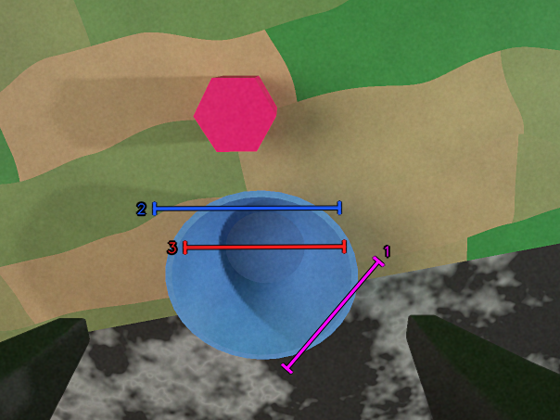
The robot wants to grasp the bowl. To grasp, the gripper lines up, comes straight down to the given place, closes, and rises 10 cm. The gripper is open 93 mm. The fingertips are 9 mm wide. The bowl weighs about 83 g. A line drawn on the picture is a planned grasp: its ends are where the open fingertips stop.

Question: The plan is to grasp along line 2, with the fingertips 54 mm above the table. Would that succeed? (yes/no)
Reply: no
